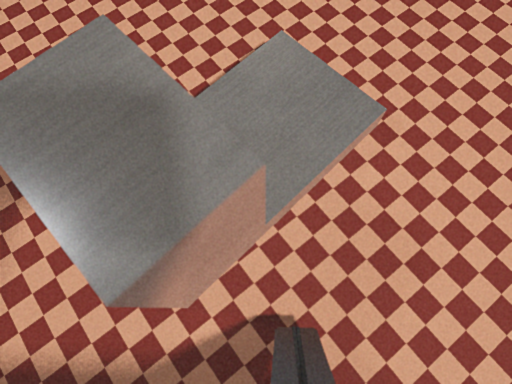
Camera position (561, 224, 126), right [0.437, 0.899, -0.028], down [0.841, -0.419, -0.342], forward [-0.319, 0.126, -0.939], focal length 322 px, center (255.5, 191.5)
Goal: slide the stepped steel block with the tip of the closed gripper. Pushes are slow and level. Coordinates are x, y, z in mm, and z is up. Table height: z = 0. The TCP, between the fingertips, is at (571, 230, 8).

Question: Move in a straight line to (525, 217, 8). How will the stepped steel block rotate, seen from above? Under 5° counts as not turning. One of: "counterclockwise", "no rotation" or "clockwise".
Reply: clockwise

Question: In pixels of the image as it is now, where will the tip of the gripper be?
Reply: (207, 228)

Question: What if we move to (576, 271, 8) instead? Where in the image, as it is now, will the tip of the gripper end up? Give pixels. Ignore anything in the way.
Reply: (406, 290)
